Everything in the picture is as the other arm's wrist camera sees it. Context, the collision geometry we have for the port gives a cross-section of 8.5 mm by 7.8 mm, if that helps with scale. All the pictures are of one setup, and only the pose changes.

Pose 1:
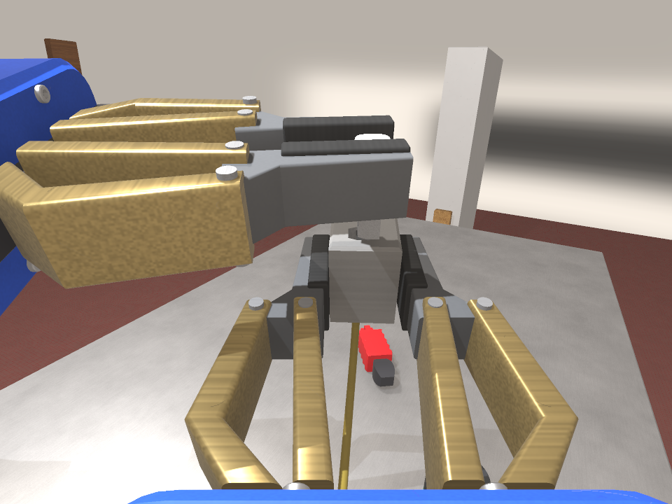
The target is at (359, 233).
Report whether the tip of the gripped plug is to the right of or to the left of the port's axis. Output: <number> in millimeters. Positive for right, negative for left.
3
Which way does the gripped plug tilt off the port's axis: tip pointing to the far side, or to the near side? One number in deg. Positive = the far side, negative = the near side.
8.1
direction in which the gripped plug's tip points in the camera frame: [0.01, 0.72, 0.70]
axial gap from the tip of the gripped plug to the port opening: 3 mm

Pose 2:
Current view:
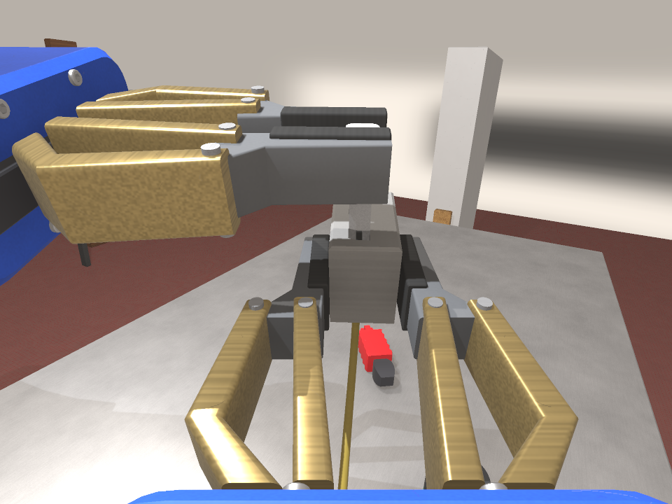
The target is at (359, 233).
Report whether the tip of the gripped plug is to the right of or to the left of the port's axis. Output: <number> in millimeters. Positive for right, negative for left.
0
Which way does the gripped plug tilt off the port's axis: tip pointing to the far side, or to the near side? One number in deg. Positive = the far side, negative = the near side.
0.0
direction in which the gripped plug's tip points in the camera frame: [0.00, 0.81, 0.59]
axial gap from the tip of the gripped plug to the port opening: 4 mm

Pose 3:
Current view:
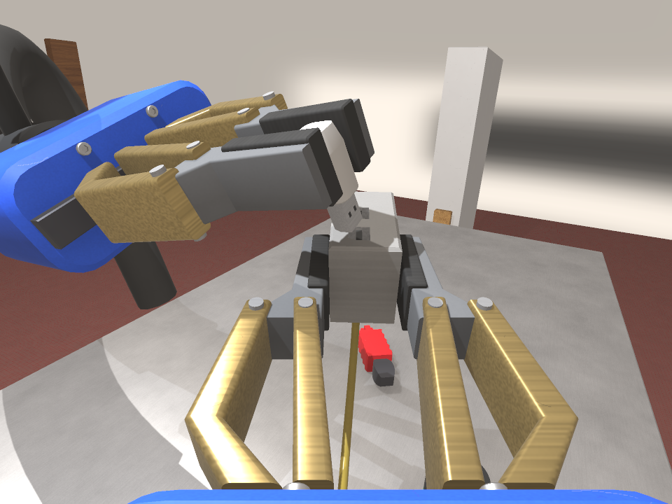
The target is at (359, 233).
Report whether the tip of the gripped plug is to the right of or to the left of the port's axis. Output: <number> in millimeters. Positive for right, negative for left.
-4
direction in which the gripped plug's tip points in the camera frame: [0.31, 0.77, 0.55]
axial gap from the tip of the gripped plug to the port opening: 7 mm

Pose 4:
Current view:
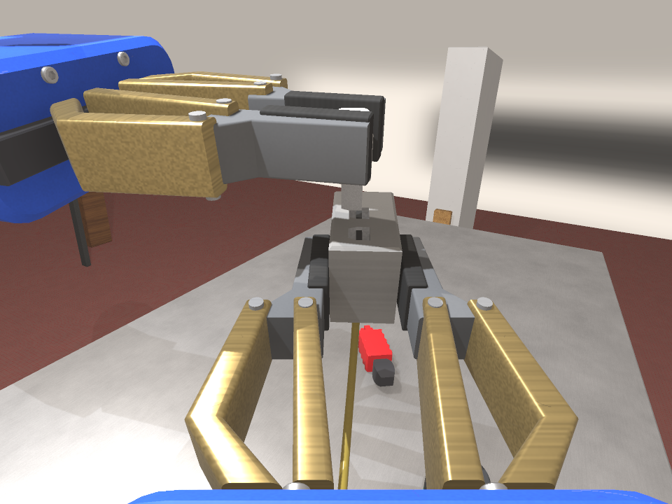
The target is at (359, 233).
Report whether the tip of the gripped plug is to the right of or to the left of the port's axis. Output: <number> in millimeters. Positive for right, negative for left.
-3
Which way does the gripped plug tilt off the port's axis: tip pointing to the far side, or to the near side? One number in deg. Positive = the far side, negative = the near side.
5.0
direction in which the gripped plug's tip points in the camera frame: [0.01, 0.75, 0.66]
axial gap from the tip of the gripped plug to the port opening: 6 mm

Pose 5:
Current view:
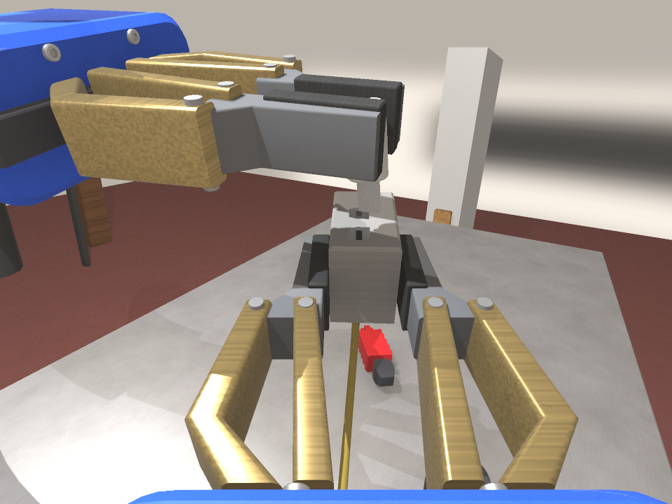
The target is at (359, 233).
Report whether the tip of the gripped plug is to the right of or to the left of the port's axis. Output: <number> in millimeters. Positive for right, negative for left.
3
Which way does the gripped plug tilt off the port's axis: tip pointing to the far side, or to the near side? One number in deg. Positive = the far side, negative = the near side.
0.5
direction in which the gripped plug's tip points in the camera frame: [0.10, 0.80, 0.59]
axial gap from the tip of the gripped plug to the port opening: 11 mm

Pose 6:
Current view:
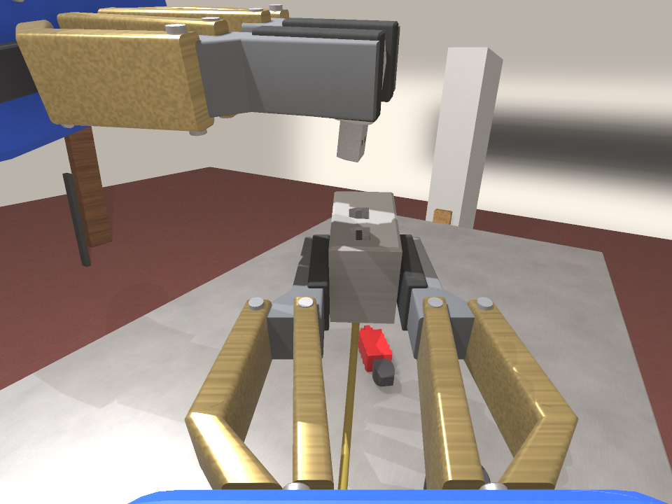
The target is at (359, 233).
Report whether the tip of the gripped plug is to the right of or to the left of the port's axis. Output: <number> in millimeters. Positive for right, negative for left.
-4
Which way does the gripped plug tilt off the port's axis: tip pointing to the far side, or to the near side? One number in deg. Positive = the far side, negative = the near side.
-2.7
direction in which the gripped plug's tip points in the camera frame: [-0.10, 0.83, 0.55]
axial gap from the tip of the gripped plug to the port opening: 29 mm

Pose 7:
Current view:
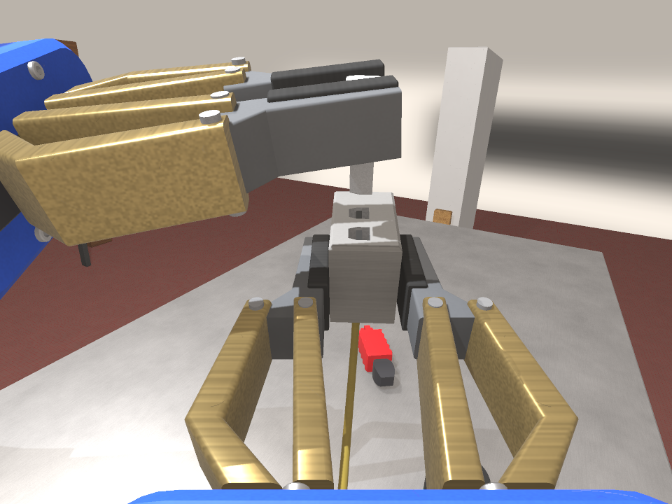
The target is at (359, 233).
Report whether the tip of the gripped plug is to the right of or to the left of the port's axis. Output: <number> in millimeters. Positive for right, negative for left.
0
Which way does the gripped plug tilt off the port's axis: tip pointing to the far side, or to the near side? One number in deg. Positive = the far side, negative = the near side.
-0.4
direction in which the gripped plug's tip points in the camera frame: [0.00, 0.81, 0.58]
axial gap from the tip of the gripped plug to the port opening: 17 mm

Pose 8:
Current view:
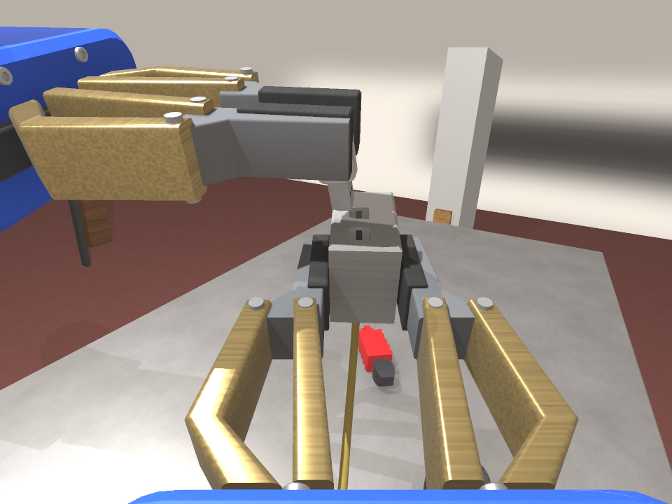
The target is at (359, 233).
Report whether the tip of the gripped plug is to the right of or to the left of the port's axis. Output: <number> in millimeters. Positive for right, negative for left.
-6
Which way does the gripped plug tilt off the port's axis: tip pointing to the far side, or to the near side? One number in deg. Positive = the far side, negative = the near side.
2.4
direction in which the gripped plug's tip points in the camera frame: [0.15, 0.78, 0.61]
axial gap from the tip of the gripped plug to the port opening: 7 mm
